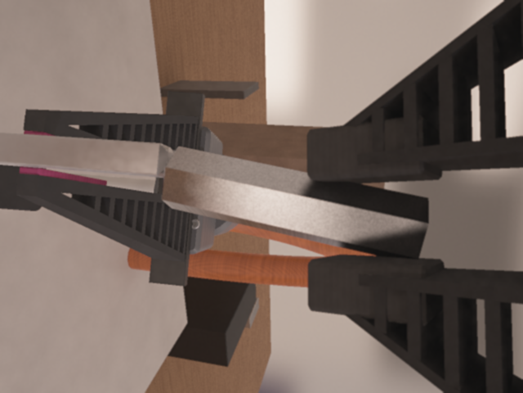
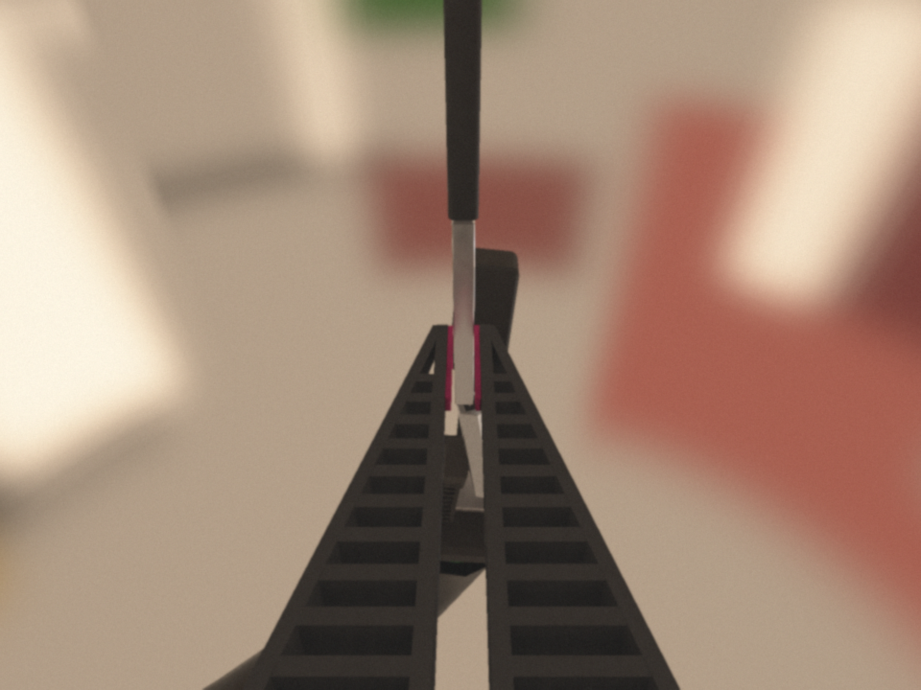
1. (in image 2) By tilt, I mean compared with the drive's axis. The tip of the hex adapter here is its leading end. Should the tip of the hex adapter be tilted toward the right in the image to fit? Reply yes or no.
yes

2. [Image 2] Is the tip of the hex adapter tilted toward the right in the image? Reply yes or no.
no

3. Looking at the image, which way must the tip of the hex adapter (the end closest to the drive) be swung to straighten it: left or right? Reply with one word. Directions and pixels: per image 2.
right

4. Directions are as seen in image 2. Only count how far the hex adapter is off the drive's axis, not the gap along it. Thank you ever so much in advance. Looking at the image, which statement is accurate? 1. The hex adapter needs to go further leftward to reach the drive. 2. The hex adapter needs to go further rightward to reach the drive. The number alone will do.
1
